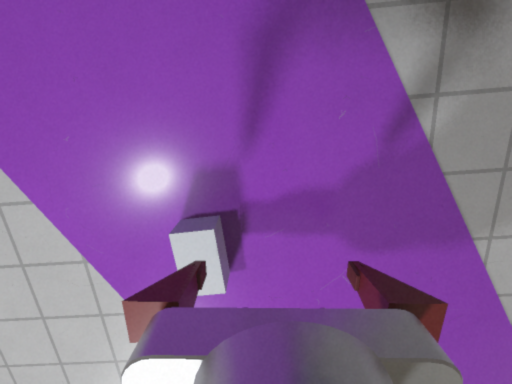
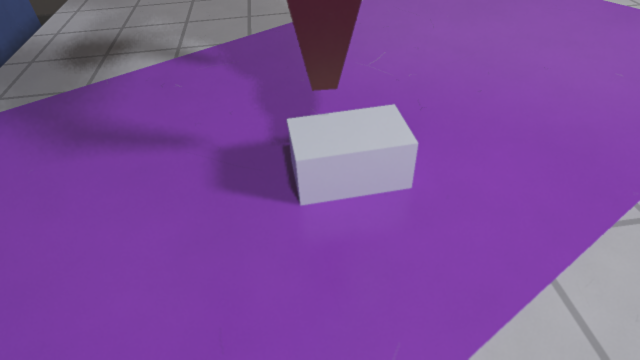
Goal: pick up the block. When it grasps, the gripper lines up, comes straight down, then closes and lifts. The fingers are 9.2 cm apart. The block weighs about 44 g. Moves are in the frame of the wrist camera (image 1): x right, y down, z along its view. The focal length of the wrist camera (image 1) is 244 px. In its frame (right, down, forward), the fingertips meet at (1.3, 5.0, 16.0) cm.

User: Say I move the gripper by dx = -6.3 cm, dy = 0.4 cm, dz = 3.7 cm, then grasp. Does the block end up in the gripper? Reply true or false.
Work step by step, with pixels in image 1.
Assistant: Open fingertips: (137, 258) and (250, 258)
Their height above the table: 1.3 cm
Way in: clear.
The fingers overlap it by 1.4 cm from their tips.
Width at the pads: 3.3 cm
Once gripped, the pads press on it head-on.
Weight: about 44 g
Center of mass: (202, 255), 0.3 cm horizontally from the middle of where it's gripped
The pads can hold that.
Answer: true
